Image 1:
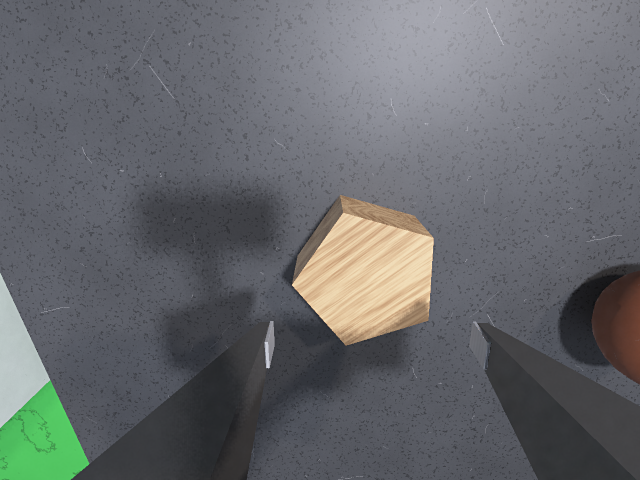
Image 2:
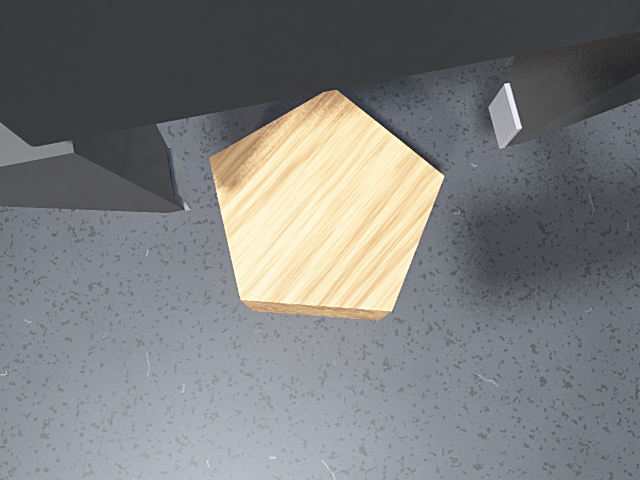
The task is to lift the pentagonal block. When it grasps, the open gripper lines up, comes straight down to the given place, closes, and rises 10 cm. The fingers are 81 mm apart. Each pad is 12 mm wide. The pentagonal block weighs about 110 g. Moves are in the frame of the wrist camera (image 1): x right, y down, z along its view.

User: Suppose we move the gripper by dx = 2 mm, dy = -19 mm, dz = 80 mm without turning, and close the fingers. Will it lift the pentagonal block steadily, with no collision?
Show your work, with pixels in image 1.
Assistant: Open fingertips: [292, 270] and [421, 270]
Their height above the table: 11 mm
Way in: clear.
The fingers overlap it by 33 mm from their tips.
Width at the pads: 74 mm
Once gripped, the pads press on it head-on.
Weight: about 110 g
Center of mass: [364, 266], 8 mm horizontally from the middle of where it's gripped
The pads can hold that.
Answer: Yes
